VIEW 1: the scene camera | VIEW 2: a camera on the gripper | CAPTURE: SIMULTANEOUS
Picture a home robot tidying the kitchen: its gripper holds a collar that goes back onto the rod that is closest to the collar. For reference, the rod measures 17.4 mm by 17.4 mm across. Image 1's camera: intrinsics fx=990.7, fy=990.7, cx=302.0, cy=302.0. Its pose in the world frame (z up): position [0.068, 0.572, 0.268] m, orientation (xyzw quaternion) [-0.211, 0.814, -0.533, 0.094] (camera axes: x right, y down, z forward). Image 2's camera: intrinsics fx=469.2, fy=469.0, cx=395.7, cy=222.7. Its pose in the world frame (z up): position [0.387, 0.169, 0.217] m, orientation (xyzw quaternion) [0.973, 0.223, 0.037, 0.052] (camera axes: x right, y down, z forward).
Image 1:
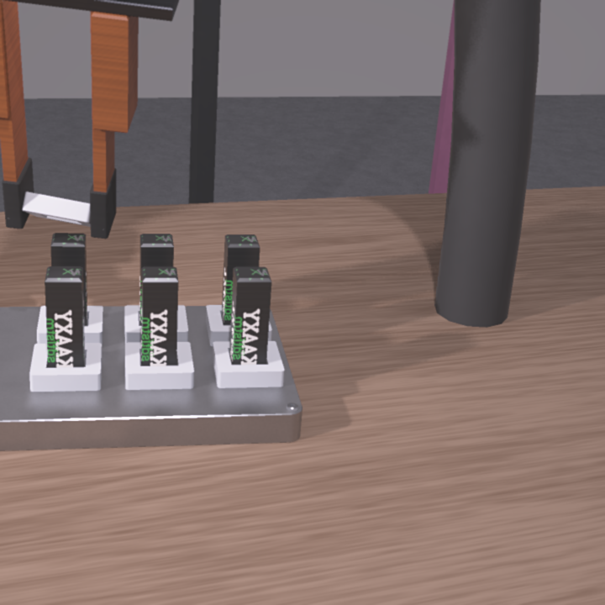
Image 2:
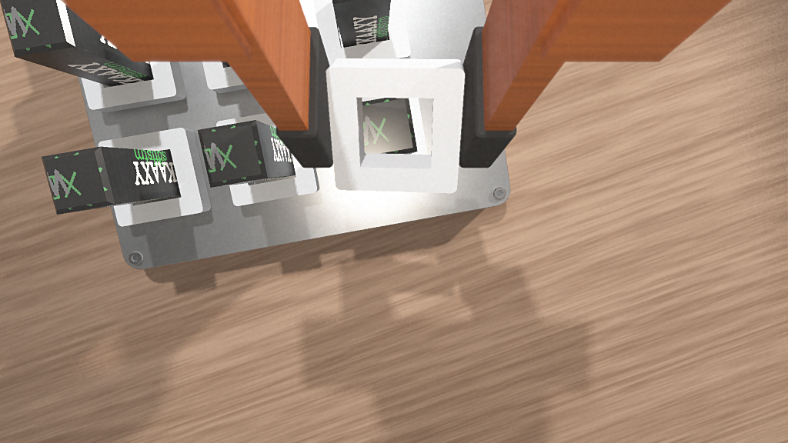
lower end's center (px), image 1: (61, 219)
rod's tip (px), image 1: (68, 237)
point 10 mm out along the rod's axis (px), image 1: (68, 220)
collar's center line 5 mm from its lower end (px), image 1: (63, 210)
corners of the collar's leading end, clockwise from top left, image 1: (21, 210), (88, 222), (98, 228), (36, 216)
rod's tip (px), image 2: (384, 127)
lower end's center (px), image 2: (397, 121)
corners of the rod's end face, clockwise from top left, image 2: (356, 106), (404, 98), (412, 147), (364, 156)
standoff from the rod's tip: 10 mm
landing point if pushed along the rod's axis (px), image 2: (395, 125)
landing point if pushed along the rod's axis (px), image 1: (61, 237)
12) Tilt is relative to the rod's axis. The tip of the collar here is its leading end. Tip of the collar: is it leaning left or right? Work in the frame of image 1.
Left.
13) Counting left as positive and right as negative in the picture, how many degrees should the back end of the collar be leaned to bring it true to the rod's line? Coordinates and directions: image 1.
12°
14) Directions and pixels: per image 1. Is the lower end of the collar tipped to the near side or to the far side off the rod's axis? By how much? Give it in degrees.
near side, 24 degrees
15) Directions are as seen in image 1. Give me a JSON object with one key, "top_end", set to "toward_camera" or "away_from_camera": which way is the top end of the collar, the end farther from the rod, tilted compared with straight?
{"top_end": "away_from_camera"}
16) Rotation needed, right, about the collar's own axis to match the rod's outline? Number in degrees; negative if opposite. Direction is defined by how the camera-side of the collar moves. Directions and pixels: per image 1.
10
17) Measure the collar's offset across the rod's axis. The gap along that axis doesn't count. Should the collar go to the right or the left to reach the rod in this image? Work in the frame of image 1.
The right
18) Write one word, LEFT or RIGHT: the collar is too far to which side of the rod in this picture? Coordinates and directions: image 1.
LEFT
